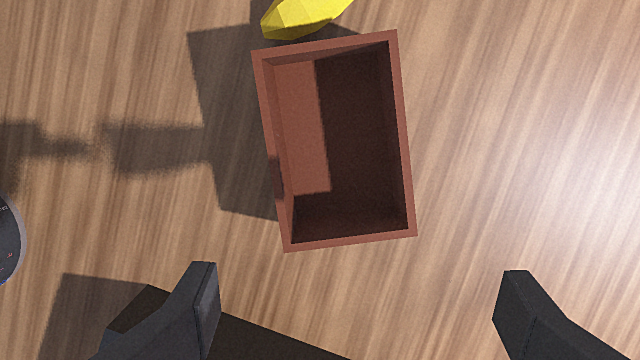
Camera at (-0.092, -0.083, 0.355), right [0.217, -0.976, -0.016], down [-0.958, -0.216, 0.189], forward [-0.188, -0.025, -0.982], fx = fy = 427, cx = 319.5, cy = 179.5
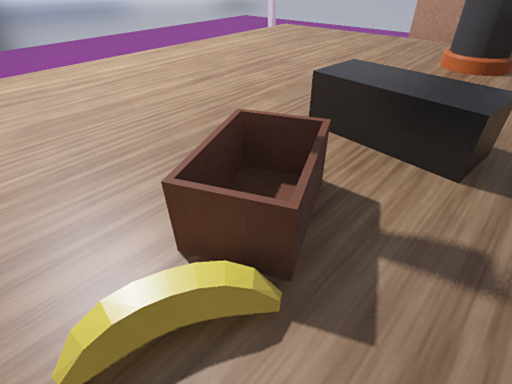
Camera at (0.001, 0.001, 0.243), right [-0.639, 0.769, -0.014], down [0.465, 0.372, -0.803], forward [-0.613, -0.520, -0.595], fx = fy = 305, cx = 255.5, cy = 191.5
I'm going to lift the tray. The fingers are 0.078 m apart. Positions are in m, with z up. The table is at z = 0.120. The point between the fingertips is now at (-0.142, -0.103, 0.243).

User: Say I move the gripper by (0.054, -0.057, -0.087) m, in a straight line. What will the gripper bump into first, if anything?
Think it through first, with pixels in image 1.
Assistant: Path of the gripper's tip: (357, 291) to (492, 127)
Height above the table: 0.123 m to 0.036 m
After 0.107 m, a finger hits the tray at (397, 123).
Answer: The tray

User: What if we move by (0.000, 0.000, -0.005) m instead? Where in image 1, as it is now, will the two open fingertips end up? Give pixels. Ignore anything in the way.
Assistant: (223, 281) and (489, 288)

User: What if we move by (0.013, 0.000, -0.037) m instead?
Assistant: (250, 210) and (467, 216)

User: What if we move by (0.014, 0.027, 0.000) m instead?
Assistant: (131, 219) and (416, 227)

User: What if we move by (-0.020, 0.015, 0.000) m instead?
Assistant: (157, 340) and (427, 348)
